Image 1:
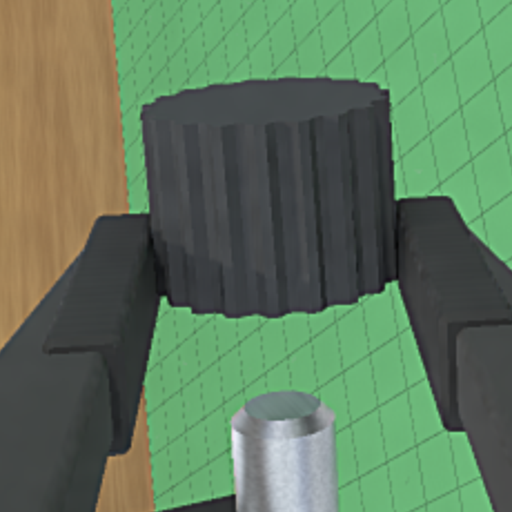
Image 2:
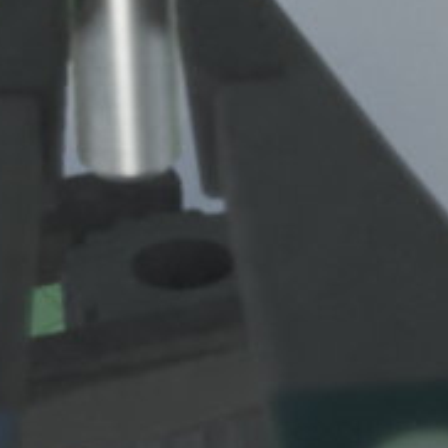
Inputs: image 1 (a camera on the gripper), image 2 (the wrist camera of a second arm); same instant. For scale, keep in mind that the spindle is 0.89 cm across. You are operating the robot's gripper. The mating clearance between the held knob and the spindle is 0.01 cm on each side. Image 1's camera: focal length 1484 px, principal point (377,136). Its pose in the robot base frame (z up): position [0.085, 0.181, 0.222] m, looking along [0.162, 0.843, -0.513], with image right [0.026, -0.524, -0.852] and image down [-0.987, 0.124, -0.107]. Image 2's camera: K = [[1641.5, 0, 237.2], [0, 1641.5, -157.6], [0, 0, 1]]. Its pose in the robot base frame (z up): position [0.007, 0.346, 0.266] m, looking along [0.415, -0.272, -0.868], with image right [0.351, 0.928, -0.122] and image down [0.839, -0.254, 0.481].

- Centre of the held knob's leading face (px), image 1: (278,277)
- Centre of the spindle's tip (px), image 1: (282,405)
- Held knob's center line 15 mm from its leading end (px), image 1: (265,107)
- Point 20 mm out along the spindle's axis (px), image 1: (269,176)
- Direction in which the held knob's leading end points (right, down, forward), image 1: [0.06, 0.98, 0.21]
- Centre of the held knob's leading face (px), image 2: (182,263)
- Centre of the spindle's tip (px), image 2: (131,164)
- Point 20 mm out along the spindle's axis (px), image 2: (143,378)
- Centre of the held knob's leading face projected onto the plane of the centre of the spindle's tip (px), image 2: (177,154)
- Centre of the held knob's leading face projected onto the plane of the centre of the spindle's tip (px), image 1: (284,387)
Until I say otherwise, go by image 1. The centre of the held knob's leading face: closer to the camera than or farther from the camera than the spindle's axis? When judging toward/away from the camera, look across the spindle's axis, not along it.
Farther
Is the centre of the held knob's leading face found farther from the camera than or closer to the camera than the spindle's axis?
Farther
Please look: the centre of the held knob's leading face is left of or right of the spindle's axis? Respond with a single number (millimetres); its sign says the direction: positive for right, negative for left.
0
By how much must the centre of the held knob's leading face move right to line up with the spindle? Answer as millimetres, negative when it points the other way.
0
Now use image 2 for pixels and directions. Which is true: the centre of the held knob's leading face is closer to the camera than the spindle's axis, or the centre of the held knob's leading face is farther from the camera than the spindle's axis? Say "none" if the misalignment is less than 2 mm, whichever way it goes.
none
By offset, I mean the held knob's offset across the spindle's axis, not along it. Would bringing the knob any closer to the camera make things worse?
No
